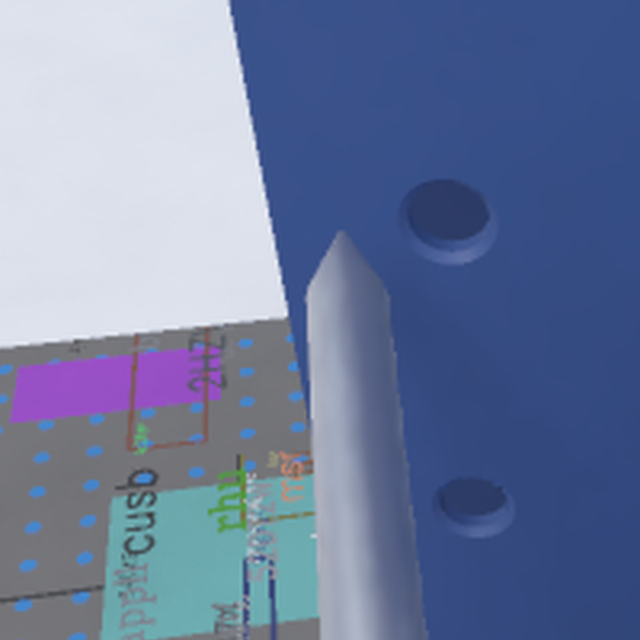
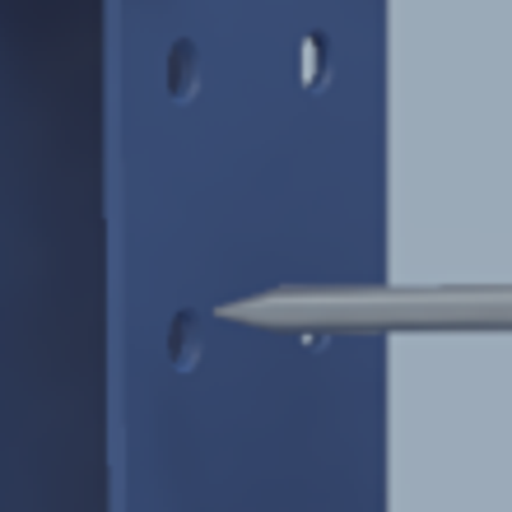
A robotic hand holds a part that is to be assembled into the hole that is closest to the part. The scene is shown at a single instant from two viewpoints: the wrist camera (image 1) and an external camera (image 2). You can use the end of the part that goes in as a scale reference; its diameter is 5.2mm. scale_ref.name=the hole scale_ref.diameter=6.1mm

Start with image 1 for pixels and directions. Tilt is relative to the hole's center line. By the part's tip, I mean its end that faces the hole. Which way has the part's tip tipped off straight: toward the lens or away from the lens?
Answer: Away from the lens, by 5°.

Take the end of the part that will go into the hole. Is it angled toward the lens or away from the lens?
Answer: Away from the lens

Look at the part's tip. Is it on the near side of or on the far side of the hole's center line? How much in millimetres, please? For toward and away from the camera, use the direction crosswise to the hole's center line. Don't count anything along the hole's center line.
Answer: near side, 2.1 mm

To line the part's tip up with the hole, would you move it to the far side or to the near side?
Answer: far side

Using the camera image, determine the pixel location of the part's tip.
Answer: (342, 236)

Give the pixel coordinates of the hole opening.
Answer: (447, 222)

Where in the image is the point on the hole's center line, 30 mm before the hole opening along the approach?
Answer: (403, 503)

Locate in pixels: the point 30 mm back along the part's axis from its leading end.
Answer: (365, 527)

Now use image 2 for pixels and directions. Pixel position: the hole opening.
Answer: (185, 339)

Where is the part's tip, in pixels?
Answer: (214, 312)

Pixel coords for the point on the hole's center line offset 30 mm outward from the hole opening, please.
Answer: (417, 351)

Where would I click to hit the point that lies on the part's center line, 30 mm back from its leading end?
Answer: (470, 308)

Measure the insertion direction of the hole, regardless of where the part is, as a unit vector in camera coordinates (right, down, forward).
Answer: [-0.87, -0.12, 0.48]

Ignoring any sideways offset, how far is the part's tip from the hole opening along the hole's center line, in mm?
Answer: 7.6 mm

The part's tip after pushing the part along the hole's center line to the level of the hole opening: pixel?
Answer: (156, 309)

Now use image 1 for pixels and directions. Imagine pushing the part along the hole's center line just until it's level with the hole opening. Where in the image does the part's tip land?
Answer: (357, 176)
